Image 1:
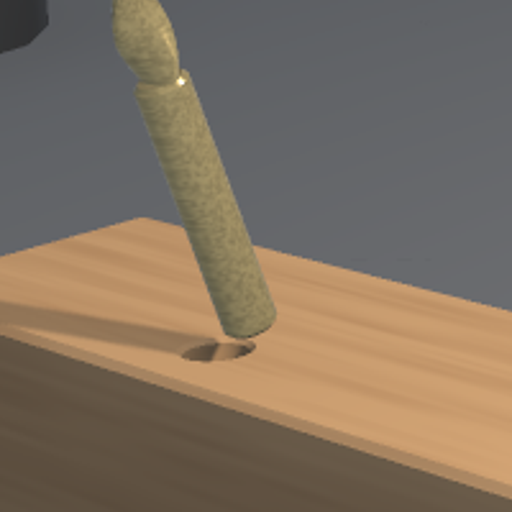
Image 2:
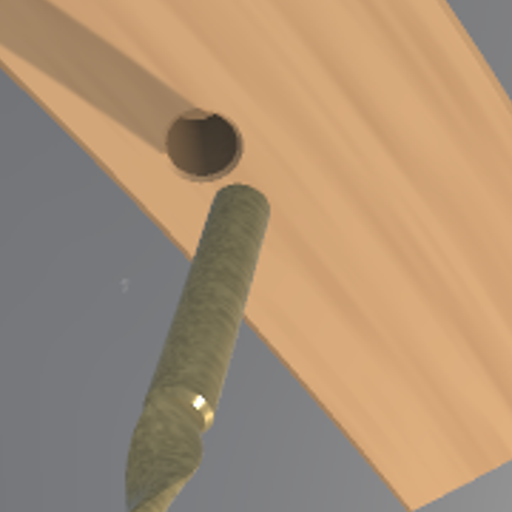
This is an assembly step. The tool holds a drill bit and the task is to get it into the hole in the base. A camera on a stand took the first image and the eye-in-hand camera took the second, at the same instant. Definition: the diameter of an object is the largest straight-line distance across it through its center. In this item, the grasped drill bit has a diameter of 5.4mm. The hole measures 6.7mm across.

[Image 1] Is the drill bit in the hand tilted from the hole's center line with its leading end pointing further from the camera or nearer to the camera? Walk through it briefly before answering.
If it were straight, the drill bit would be seen about 73° from end-on
It's seen about 63° from end-on
Its tail end leans 73 - 63 = 10° nearer to the camera, so its leading end points further from the camera
So: further
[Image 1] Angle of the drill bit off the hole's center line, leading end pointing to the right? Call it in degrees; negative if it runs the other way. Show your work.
Leading end at [251, 326]
30 mm back along its center line: [147, 47]
If it were straight, that would be at [227, 14]
The difference has a component of 81.8 px to the left
At about 10.97 px/mm, that's 81.8 / 10.97 = 7.5 mm
Its tail end leans asin(7.5 / 30) = 14° that way, so its leading end points to the right
So: 14
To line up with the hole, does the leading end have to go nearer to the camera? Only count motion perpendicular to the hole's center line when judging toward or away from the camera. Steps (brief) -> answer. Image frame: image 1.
Image 1: leading end at [251, 326], hole at [216, 349]
Image 2: leading end at [242, 204], hole at [201, 146]
Let g be the gap along the axis, d the offset away from image 1's camera, and s the offset to the right in image 1
s ≈ 3.5 mm
In image 1 it looks 1.8 mm out along the axis: 0.95 g + 0.3 d = 1.8
In image 2 it looks 5.7 mm out along the axis: 0.4 g - 0.91 d + 0.09 s = 5.7
Solving: g = 3.3 mm, d = -4.5 mm
So: no
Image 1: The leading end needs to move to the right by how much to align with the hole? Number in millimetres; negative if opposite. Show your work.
Leading end at [251, 326], hole at [216, 349]
Gap along the axis ≈ 3.3 mm
Pushed straight in, it lands at [254, 360]
Its miss has a component of 37.1 px to the right
Scale that way ≈ 10.53 px/mm
Offset = 37.1 / 10.53 = 3.5 mm
So: -3.5
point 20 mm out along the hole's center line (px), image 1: [200, 146]
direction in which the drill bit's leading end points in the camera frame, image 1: [0.31, 0.87, 0.38]
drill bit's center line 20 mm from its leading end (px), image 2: [196, 353]
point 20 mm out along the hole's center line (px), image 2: [214, 250]
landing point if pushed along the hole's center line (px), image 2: [239, 188]
